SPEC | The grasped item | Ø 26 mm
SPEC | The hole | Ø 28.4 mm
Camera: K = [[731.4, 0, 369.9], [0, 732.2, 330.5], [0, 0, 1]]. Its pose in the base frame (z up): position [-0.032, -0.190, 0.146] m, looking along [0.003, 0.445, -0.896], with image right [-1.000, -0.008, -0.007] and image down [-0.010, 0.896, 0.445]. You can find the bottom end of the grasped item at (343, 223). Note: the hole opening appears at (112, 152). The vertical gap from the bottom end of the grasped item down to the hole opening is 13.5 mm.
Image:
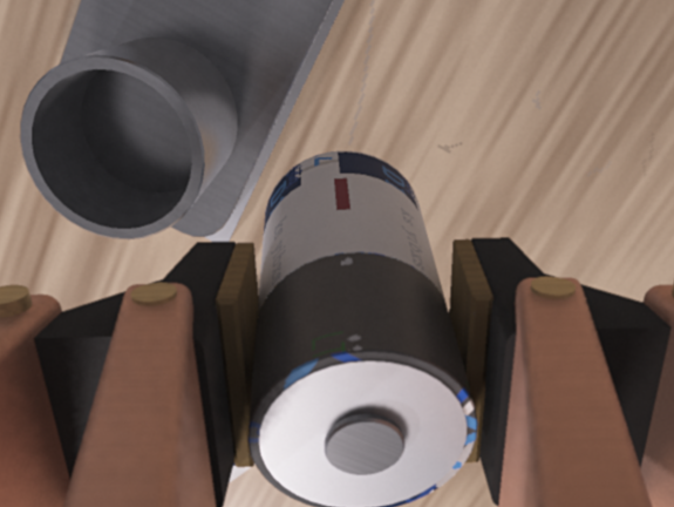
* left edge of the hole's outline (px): (33, 152)
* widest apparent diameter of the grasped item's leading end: 155 px
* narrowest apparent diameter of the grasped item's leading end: 137 px
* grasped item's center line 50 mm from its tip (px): (364, 441)
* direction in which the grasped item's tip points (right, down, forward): [-0.08, -0.61, 0.79]
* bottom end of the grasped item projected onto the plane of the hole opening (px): (346, 200)
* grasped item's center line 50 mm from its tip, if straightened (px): (324, 371)
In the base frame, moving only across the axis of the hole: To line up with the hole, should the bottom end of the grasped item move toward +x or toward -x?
+x
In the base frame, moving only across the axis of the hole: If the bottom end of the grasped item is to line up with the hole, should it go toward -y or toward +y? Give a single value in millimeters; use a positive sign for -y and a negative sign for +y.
8.2
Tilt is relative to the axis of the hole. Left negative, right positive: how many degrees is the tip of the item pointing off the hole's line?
-4.8°
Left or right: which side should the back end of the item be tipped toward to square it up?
Left
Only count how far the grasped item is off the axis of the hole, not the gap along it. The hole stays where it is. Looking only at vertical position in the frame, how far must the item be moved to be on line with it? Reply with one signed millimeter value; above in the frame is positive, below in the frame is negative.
+8.5 mm
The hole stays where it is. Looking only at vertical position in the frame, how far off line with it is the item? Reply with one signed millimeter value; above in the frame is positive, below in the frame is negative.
-8.5 mm
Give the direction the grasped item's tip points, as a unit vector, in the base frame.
[0.09, -0.19, -0.98]
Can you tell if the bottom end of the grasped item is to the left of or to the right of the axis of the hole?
right
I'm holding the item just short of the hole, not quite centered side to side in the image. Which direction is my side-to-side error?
Rightward.
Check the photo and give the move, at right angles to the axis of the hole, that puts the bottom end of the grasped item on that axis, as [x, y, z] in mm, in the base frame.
[41.7, -8.2, 0.0]
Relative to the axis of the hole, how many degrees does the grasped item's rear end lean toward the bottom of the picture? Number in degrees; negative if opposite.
11.2
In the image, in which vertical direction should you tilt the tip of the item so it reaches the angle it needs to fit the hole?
Down
